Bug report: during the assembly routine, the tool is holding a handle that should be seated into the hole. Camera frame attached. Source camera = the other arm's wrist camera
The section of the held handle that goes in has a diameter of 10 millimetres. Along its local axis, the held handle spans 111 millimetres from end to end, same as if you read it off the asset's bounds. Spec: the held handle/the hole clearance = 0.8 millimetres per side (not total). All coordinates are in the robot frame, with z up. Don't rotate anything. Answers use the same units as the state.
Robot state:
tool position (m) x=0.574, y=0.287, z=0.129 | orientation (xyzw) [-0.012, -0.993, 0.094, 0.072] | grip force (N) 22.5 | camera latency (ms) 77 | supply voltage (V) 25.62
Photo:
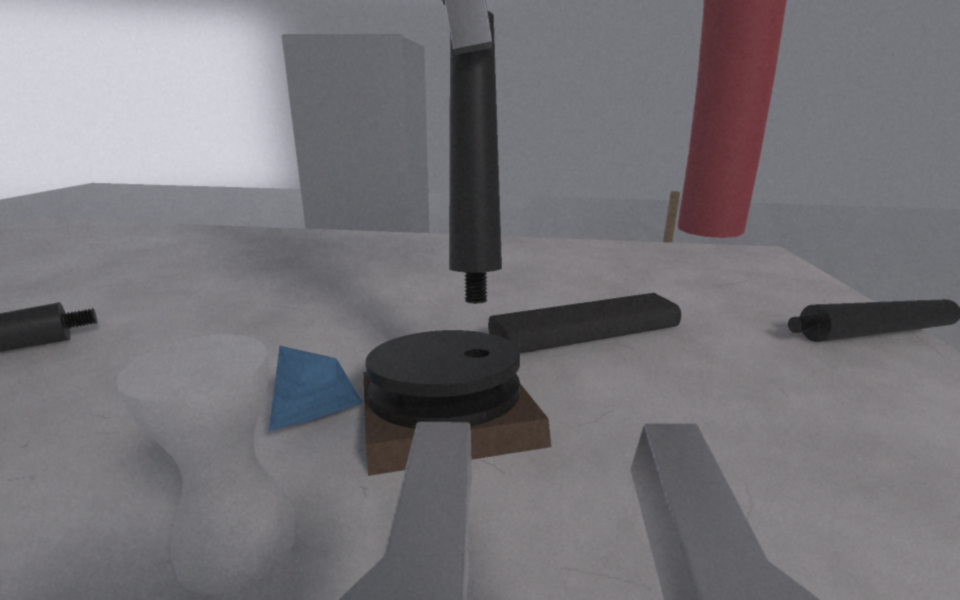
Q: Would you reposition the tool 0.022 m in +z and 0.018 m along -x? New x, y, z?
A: x=0.556, y=0.287, z=0.151
